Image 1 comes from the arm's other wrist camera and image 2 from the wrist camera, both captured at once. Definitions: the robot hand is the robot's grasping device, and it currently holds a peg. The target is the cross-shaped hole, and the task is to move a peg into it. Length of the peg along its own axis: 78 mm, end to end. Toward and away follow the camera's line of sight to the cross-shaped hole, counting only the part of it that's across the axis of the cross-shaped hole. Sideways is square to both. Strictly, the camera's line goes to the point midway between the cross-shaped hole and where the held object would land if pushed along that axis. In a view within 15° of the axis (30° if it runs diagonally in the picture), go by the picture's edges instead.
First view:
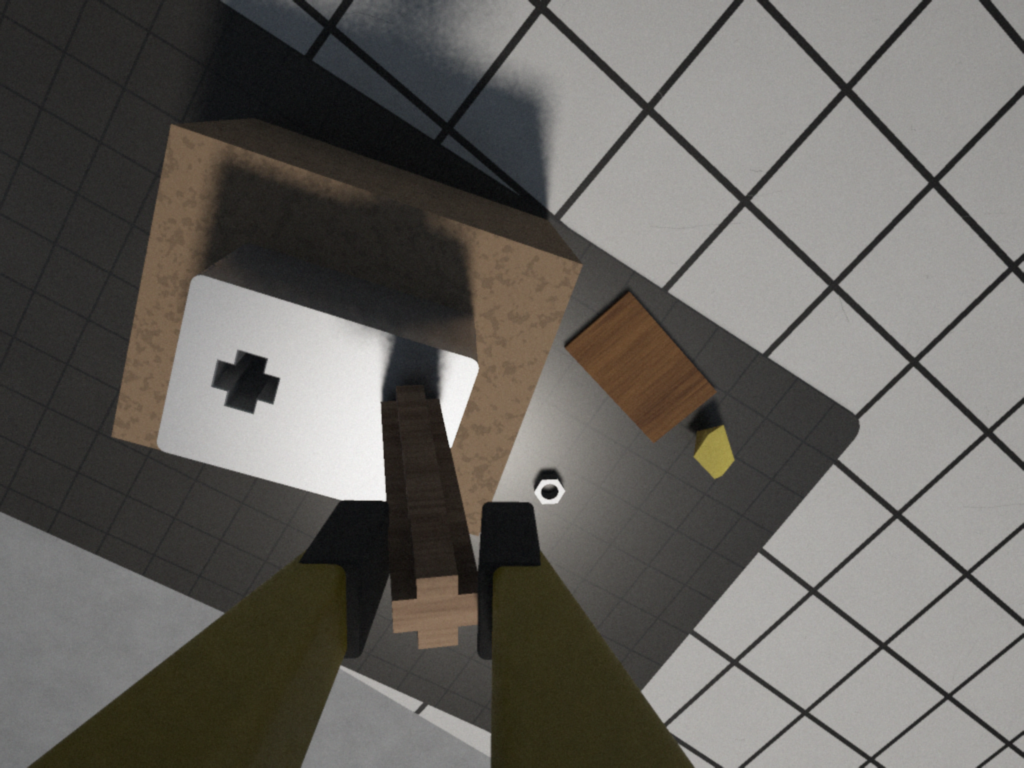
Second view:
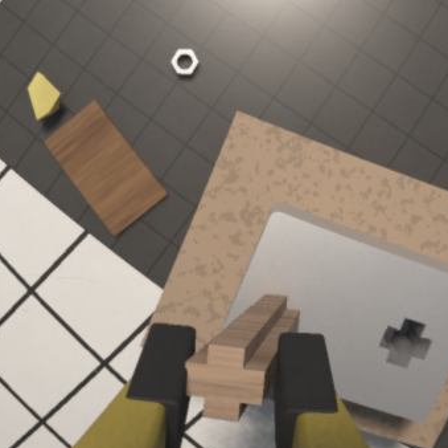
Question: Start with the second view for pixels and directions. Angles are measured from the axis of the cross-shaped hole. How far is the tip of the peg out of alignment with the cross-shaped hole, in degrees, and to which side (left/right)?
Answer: 5 degrees, right
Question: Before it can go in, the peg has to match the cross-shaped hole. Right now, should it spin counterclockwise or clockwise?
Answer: clockwise
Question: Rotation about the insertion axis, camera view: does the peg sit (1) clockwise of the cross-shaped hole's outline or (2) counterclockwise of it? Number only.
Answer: 2
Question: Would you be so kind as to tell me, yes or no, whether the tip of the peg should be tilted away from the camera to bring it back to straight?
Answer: No
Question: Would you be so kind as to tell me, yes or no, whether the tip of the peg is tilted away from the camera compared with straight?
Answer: Yes
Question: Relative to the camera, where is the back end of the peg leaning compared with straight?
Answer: Toward the camera
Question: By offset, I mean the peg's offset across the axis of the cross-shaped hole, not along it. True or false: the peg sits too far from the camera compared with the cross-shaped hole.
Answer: False
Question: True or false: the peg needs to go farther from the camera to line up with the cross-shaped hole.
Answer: True
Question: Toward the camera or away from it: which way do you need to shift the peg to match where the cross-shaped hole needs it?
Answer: Away
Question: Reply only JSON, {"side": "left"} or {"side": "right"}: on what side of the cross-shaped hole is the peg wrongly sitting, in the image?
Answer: {"side": "left"}
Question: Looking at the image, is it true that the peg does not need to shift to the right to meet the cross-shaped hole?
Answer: No
